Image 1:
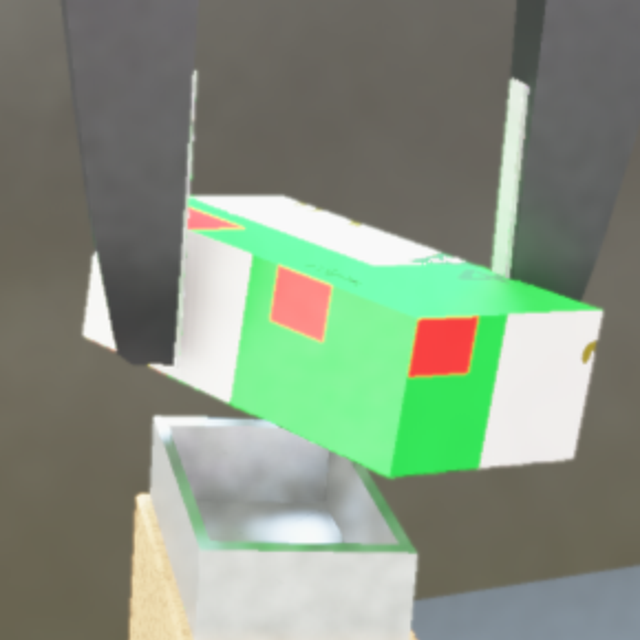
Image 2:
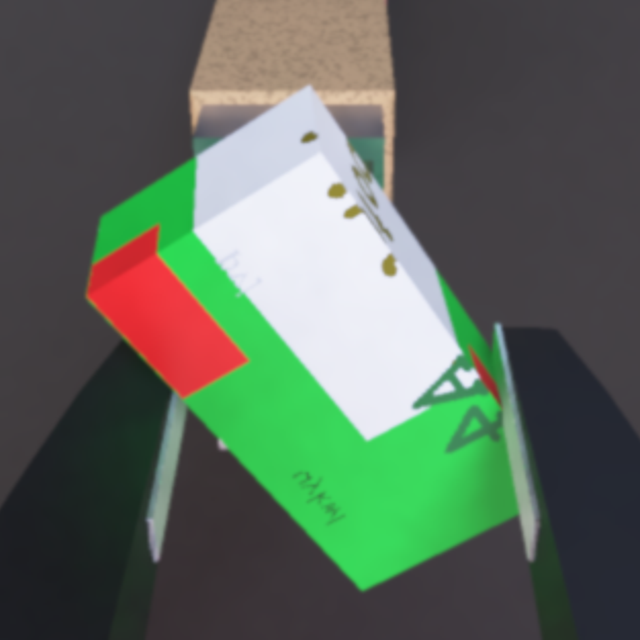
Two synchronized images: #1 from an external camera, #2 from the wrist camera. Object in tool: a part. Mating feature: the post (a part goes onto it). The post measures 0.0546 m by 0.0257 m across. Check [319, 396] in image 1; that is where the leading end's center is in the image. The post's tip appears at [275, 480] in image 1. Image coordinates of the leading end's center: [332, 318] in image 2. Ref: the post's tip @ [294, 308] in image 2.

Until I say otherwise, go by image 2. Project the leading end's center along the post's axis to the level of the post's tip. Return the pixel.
[333, 280]
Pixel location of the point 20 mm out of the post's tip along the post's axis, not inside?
[288, 391]
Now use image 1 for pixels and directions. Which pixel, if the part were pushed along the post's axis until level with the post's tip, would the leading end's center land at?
[313, 469]
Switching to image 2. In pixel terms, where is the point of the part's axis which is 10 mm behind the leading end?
[338, 360]
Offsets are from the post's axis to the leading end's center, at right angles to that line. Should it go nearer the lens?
No
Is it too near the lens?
Yes
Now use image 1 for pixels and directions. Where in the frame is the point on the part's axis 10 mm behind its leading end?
[331, 321]
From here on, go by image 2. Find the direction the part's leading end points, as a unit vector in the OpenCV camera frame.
[-0.09, -0.58, 0.81]
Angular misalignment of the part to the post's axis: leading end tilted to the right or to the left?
left
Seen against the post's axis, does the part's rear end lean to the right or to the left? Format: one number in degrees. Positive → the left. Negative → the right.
-5
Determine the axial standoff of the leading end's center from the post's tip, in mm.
9.9
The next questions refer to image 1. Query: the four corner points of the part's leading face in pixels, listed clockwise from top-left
[83, 337], [262, 329], [572, 459], [389, 478]
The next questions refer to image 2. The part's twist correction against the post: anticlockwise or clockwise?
The twist correction is clockwise.
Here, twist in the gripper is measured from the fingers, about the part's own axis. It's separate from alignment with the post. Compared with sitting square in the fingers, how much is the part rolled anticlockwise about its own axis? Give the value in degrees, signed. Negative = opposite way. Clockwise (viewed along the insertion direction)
32
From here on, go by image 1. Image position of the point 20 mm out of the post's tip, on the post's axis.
[285, 327]
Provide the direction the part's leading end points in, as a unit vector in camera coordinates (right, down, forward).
[-0.15, 0.94, 0.30]
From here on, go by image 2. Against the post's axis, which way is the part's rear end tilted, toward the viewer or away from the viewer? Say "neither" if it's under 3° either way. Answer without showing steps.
neither
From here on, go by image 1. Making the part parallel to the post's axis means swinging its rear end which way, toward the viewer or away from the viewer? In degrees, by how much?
1° toward
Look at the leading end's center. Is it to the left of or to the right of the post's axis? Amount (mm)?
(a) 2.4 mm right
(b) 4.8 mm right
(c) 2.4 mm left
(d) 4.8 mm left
b
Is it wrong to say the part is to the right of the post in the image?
No
